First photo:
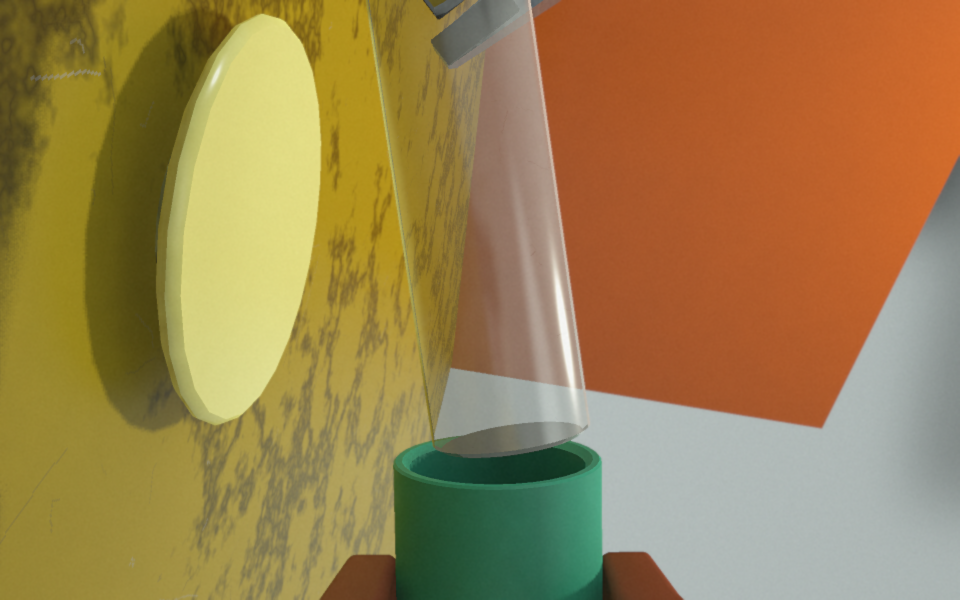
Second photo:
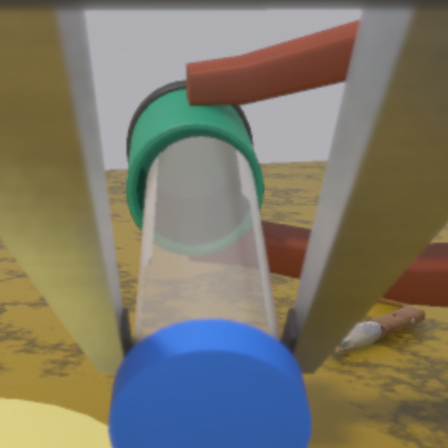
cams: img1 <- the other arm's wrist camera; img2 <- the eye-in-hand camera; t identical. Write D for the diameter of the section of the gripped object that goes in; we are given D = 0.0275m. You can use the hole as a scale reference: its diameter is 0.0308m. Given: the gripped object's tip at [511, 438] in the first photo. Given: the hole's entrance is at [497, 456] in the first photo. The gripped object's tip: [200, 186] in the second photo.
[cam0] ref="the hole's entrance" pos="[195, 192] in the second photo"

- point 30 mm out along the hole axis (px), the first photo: [494, 285]
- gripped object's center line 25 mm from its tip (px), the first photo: [491, 295]
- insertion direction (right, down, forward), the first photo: [0.01, 1.00, 0.08]
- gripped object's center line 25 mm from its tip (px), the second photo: [201, 232]
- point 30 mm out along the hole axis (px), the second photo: [200, 232]
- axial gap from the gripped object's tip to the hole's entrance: 3 mm
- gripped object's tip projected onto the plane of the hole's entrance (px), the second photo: [199, 182]
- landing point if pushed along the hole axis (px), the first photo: [512, 458]

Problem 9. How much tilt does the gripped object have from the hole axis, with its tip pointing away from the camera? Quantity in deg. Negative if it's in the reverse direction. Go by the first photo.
-1

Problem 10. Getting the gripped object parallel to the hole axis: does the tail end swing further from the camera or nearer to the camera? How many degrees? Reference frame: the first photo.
1 deg nearer

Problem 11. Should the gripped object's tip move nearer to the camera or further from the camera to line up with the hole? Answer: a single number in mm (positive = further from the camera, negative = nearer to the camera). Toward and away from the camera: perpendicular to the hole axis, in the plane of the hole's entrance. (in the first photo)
1

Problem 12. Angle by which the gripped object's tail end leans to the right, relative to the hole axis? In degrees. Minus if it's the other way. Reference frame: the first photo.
-8

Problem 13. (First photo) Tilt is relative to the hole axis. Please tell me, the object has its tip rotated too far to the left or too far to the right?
Too far to the right.

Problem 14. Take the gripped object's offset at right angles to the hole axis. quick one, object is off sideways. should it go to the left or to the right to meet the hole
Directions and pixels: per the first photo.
to the left

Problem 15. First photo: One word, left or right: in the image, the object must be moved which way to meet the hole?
left

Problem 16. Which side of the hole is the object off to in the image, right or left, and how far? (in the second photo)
Right, 1 mm
